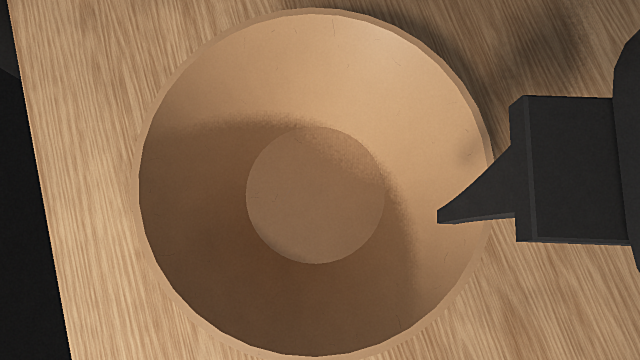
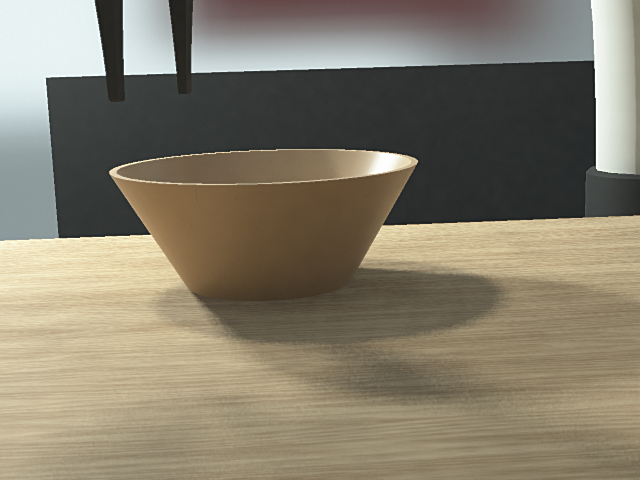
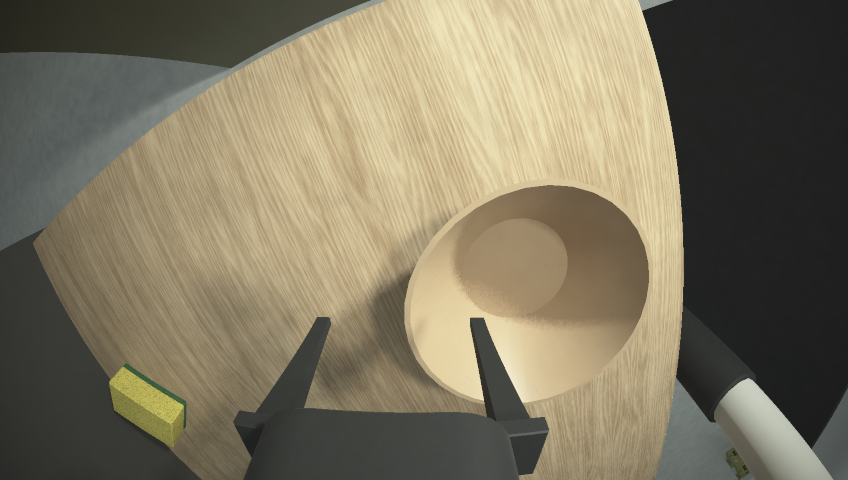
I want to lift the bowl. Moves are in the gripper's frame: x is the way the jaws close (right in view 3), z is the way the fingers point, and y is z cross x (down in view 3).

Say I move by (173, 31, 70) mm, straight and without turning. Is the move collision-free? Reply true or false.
false
